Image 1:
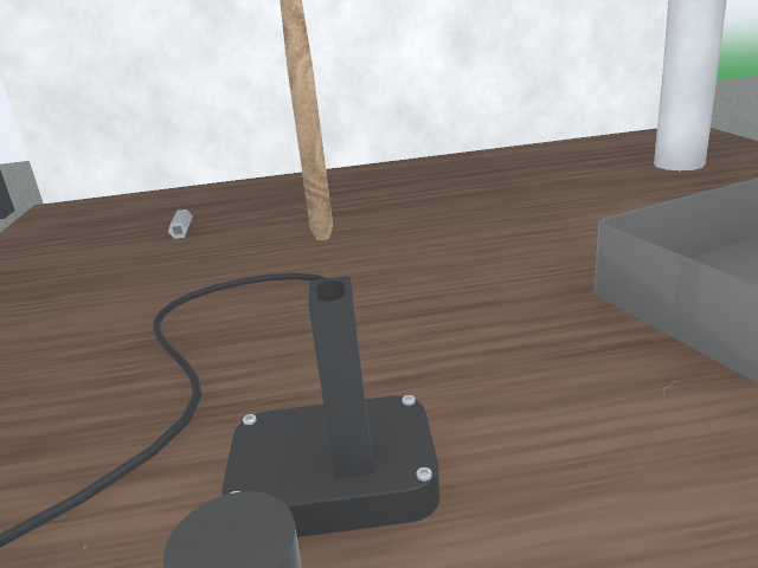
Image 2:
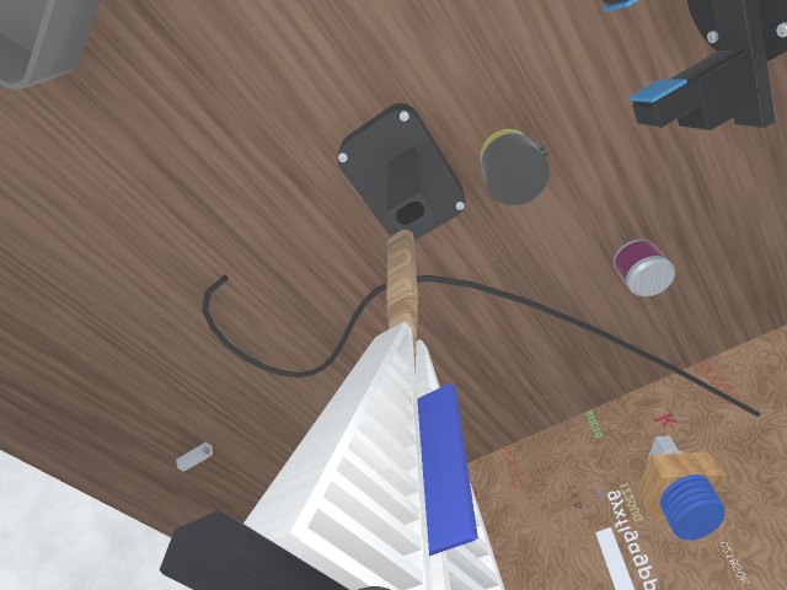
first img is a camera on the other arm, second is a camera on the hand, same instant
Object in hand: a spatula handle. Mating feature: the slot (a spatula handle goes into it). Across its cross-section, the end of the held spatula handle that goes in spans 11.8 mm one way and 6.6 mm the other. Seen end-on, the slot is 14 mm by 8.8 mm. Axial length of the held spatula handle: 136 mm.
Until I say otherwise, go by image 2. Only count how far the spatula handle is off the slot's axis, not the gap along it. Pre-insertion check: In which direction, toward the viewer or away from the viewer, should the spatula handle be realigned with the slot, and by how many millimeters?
Toward the viewer, 2.9 mm
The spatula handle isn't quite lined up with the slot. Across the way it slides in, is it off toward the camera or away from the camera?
away
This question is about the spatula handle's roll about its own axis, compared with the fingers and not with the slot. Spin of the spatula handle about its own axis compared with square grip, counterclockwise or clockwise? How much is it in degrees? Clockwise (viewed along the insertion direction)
0°
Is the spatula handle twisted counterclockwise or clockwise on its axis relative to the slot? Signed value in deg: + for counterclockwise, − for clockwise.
+1
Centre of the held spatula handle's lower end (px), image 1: [323, 236]
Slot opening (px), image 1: [330, 290]
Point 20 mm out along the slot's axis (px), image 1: [321, 228]
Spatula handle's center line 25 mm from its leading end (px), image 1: [311, 153]
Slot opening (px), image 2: [410, 213]
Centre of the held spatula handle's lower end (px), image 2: [400, 235]
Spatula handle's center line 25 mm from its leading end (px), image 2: [401, 266]
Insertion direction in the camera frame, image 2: [0.00, -0.57, 0.82]
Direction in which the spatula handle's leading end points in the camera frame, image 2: [0.00, -0.57, 0.82]
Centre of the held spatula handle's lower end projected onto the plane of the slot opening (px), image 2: [400, 219]
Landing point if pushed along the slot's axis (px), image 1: [329, 282]
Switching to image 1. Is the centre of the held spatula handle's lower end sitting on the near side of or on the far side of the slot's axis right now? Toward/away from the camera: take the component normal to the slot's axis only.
Far side
